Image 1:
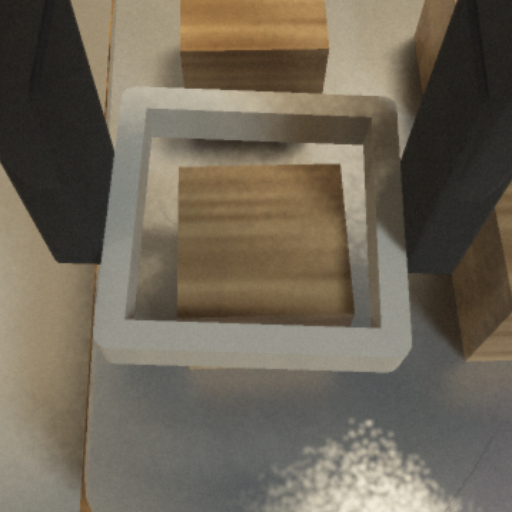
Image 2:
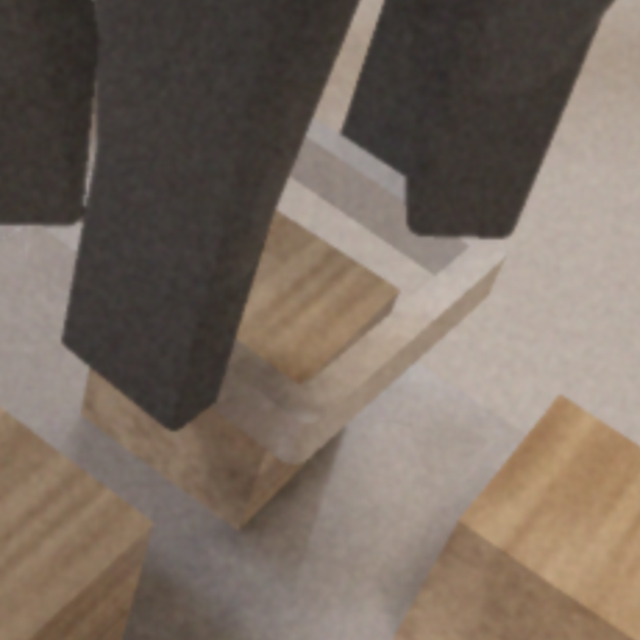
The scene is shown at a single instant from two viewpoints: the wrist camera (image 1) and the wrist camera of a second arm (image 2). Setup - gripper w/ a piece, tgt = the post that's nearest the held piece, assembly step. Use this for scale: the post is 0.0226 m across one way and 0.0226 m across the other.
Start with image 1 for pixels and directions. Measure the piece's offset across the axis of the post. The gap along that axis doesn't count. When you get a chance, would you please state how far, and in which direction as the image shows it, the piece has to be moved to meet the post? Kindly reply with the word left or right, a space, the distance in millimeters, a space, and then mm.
right 1.0 mm
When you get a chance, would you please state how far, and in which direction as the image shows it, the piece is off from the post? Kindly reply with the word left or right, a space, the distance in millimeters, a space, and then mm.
left 1.0 mm
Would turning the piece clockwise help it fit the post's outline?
No.
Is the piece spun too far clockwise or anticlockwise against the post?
clockwise
